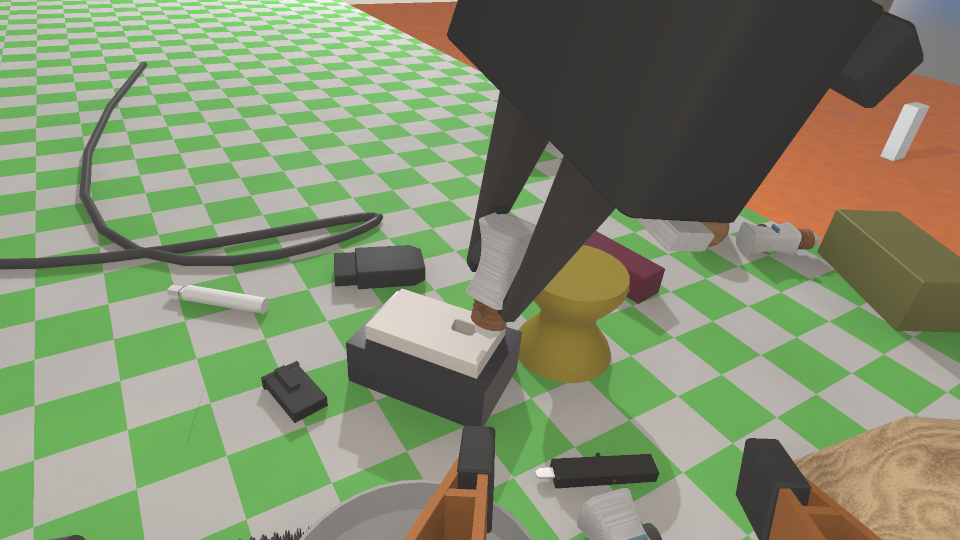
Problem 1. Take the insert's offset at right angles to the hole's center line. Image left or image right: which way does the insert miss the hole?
Image right
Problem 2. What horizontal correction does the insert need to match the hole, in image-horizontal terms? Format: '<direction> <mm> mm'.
left 9.0 mm
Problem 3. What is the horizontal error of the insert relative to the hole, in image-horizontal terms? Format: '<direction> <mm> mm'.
right 9.0 mm
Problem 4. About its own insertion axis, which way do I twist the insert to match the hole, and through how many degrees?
Counterclockwise, through 13 degrees.
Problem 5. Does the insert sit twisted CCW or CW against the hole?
It sits twisted 13° CW.
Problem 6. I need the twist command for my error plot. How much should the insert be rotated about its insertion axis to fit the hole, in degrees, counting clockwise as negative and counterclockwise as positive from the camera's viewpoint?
13°
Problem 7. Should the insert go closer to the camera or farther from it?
Farther
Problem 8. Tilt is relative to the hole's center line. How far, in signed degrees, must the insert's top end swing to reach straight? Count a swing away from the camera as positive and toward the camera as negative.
-6°
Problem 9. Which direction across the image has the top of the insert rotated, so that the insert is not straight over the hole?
Right
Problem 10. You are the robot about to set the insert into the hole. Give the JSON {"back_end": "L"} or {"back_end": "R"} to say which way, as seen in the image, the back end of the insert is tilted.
{"back_end": "R"}
